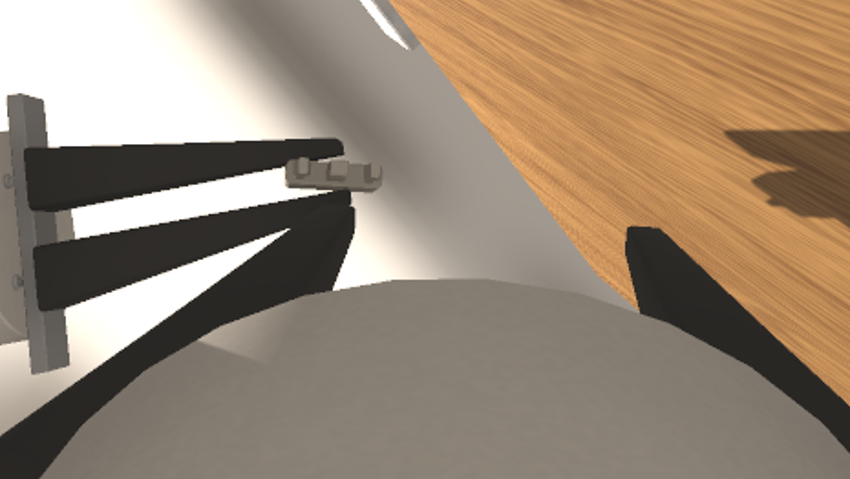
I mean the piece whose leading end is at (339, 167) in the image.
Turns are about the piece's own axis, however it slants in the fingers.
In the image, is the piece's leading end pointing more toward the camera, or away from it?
Toward
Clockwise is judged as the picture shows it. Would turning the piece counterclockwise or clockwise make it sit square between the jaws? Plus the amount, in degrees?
Counterclockwise, 13°
